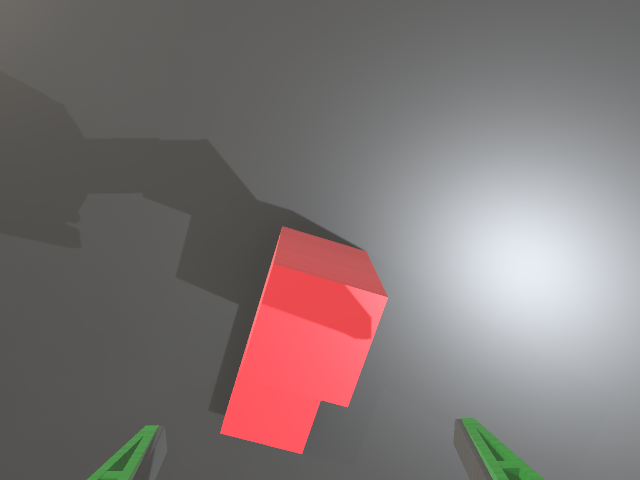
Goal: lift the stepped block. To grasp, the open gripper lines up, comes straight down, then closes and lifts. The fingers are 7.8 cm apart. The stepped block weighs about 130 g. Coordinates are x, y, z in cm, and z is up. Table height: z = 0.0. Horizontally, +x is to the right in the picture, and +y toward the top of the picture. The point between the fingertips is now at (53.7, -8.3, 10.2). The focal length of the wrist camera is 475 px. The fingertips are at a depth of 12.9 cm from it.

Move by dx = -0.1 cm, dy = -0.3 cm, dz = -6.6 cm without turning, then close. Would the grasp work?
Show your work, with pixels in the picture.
Open fingertips: (210, 340) and (401, 336)
Their height above the table: 3.6 cm
Way in: clear.
The fingers overlap it by 2.6 cm from their tips.
Width at the pads: 4.4 cm
Once gripped, the pads press on it about 10° from head-on.
Weight: about 130 g
Center of mass: (302, 326), 0.2 cm horizontally from the middle of where it's gripped
The pads can hold that.
Answer: Yes.

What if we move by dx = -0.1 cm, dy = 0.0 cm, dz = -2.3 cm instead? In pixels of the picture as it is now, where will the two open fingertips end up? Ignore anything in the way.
(184, 391) and (429, 386)

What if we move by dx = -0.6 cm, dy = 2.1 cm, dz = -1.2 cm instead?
(152, 344) and (425, 339)

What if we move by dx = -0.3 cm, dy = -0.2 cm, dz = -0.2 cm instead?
(157, 439) and (439, 432)

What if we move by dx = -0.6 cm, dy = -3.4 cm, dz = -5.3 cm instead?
(195, 427) and (392, 422)

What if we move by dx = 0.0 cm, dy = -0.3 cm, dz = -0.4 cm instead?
(171, 435) and (448, 429)

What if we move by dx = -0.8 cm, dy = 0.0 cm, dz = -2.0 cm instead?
(160, 396) and (410, 391)
